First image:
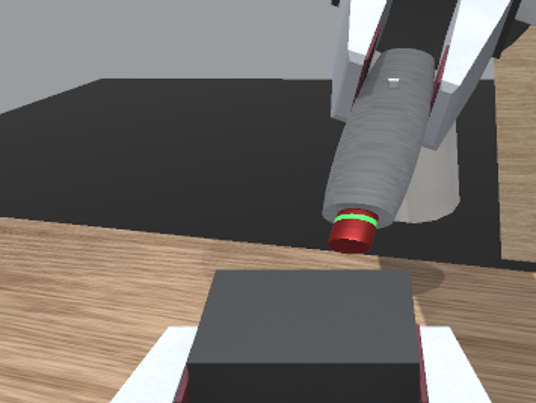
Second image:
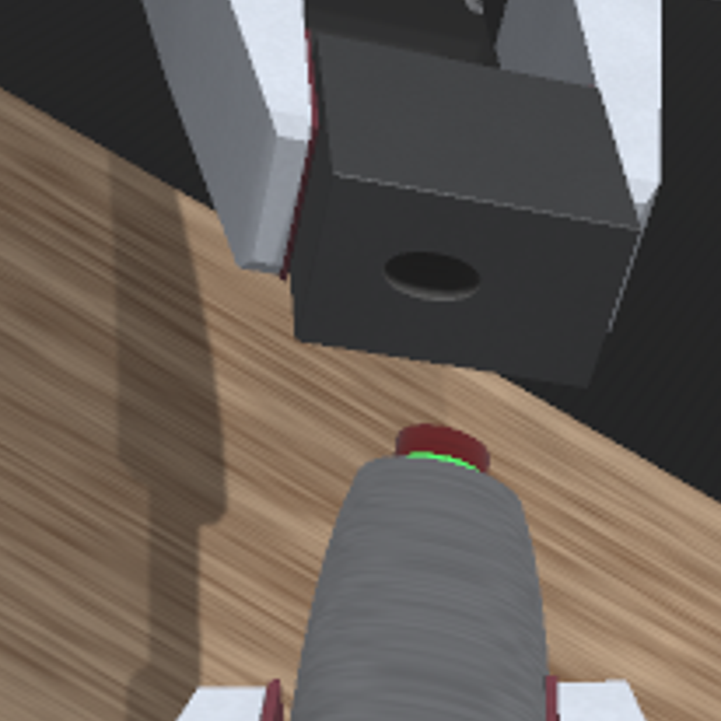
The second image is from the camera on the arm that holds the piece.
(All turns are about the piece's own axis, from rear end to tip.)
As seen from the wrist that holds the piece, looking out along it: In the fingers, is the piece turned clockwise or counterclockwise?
clockwise
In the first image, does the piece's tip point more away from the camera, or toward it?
toward
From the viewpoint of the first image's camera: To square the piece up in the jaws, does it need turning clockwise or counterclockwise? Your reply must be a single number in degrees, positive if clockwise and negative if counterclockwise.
+15
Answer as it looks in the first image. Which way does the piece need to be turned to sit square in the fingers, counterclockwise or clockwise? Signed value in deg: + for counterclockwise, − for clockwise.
-15
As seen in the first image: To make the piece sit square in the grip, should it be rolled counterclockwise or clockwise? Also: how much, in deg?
clockwise, 15°
